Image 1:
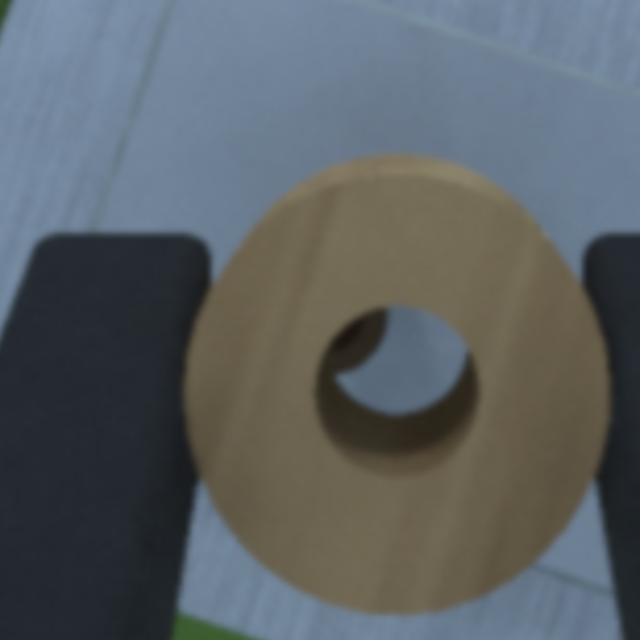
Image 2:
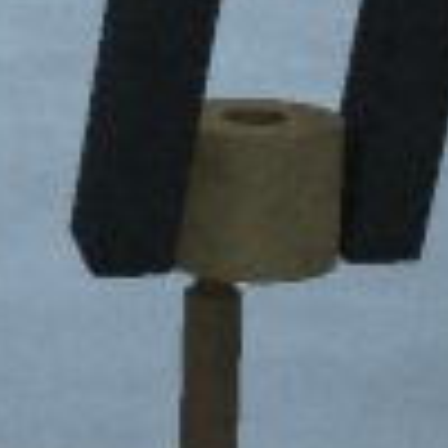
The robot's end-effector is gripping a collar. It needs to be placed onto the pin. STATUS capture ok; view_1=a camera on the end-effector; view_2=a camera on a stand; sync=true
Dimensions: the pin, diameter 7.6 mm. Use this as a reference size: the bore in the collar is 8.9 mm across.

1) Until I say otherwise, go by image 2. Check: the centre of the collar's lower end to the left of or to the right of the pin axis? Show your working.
Leading end at (249, 261), pin at (213, 279)
Gap along the axis ≈ 2.5 mm
Pushed straight on, it lands at (248, 279)
Its miss has a component of 34.7 px right
Scale that way ≈ 7.82 px/mm
Offset = 34.7 / 7.82 = 4.4 mm
Final answer: Right
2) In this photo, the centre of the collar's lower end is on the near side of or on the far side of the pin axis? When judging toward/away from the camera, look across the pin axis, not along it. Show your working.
Leading end at (249, 261), pin at (213, 279)
Gap along the axis ≈ 2.5 mm
Pushed straight on, it lands at (248, 279)
Its miss has a component of 1.3 px to the far side
Scale that way ≈ 2.03 px/mm
Offset = 1.3 / 2.03 = 0.6 mm
Final answer: Far side
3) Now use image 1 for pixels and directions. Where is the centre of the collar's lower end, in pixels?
(397, 339)
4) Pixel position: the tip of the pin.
(328, 318)
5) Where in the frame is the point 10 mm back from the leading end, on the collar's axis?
(397, 364)
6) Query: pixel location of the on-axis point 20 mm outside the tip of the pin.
(313, 369)
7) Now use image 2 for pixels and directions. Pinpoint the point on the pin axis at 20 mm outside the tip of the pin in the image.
(218, 127)
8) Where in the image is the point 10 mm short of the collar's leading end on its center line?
(252, 185)
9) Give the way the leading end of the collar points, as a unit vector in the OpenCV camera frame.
[-0.06, 0.97, 0.23]
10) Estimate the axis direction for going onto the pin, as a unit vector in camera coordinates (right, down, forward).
[-0.05, 0.97, 0.24]
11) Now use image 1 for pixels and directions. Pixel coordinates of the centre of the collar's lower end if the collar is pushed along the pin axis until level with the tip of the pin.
(397, 333)
